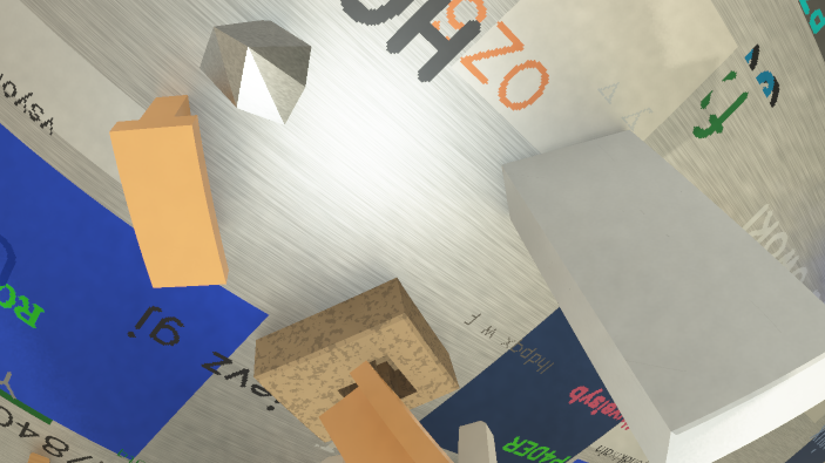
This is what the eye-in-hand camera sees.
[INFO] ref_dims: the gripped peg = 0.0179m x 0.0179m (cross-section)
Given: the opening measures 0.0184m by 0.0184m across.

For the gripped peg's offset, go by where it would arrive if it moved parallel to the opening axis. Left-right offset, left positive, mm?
5.1 mm

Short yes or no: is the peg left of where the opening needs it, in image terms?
Yes

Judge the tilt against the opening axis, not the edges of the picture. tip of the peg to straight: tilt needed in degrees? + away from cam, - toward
-9°

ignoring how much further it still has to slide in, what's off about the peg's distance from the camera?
it's too close

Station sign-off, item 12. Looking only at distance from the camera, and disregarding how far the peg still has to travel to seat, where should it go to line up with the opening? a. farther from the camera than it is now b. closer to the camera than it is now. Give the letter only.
a

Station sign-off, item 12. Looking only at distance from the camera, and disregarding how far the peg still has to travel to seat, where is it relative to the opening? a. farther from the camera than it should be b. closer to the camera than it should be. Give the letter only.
b

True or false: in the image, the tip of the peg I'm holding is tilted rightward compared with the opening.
False

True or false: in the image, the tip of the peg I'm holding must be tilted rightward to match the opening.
True

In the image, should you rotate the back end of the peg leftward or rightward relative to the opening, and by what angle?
Leftward, 19°
